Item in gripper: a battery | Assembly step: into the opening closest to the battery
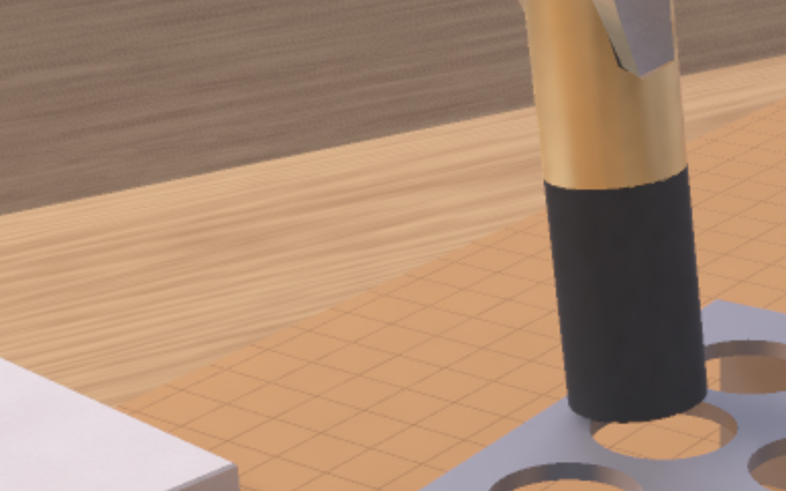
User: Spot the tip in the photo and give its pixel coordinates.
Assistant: (638, 398)
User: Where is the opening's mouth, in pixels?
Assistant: (663, 427)
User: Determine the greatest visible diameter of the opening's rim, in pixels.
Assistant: 147
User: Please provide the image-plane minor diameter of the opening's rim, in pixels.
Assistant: 62
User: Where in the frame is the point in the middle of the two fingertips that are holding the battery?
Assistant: (598, 40)
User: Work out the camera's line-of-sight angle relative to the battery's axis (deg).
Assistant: 69
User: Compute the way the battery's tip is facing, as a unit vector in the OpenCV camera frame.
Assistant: [0.10, 0.95, 0.29]
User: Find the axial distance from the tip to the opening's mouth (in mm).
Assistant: 2
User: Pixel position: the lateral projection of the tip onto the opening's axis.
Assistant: (663, 415)
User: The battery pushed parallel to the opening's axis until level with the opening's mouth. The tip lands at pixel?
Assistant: (638, 410)
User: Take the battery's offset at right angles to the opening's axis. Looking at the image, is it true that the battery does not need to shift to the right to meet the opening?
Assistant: No
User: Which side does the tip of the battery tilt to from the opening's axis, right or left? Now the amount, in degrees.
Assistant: 5° right
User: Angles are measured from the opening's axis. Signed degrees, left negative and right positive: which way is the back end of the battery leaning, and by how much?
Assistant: -5°
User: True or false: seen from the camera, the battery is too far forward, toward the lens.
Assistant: False
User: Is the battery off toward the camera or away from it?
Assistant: away
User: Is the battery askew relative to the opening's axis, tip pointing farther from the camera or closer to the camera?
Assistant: closer
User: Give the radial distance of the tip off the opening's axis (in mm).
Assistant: 7
